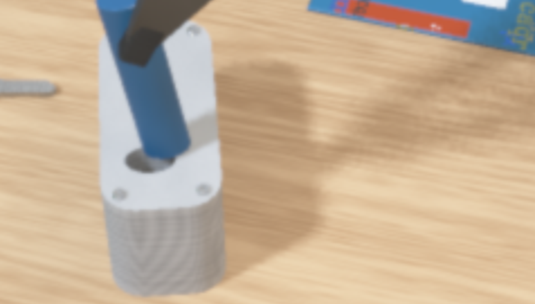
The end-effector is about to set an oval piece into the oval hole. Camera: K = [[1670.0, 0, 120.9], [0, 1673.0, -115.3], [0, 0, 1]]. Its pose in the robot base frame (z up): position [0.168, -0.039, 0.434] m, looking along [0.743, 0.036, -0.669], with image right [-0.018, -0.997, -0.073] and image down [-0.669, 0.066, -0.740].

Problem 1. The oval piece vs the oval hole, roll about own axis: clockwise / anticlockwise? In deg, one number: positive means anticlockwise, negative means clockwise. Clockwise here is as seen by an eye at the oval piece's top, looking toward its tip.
+2.2
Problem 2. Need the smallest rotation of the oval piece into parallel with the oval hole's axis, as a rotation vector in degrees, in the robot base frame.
[7, 4, 0]
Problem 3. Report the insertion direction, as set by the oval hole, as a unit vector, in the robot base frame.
[0.00, 0.00, -1.00]
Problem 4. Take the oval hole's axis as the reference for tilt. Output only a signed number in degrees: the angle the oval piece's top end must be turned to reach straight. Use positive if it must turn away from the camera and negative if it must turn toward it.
4.0
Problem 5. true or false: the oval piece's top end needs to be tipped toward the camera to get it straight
false
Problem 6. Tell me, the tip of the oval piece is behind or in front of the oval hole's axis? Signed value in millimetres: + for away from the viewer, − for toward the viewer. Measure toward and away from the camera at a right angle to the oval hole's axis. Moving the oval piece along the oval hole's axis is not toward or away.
+4
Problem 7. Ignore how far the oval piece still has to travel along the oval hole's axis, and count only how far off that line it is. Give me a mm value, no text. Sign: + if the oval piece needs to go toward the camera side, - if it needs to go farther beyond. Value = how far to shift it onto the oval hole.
4
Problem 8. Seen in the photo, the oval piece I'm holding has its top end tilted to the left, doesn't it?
Yes
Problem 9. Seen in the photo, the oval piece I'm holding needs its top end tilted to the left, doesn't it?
No
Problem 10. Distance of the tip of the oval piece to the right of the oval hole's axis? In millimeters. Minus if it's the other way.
+5
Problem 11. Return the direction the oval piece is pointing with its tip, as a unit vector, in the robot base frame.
[0.07, -0.12, -0.99]
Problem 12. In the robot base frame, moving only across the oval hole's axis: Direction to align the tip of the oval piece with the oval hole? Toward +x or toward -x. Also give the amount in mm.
4 mm -x
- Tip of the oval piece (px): (167, 146)
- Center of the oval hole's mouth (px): (150, 159)
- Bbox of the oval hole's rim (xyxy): [124, 146, 175, 173]
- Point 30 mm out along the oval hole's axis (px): (143, 92)
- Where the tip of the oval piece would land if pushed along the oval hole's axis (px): (167, 148)
